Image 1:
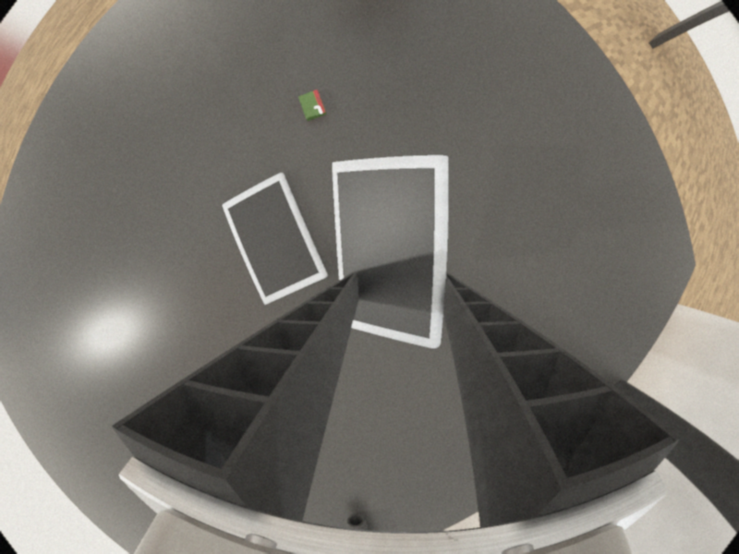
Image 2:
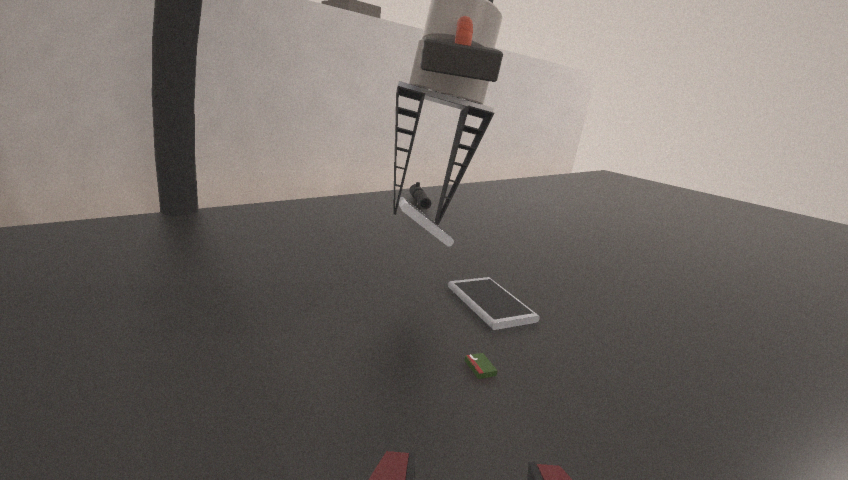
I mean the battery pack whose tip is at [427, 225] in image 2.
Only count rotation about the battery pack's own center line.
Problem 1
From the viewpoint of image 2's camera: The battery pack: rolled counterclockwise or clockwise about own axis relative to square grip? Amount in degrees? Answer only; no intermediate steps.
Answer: clockwise, 24.5 deg

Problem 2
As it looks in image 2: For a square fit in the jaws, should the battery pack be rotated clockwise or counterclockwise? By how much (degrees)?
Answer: counterclockwise, 24.5 deg

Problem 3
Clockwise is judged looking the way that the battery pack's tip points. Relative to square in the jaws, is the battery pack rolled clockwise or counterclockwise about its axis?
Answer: counterclockwise

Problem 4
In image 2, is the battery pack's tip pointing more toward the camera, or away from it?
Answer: toward
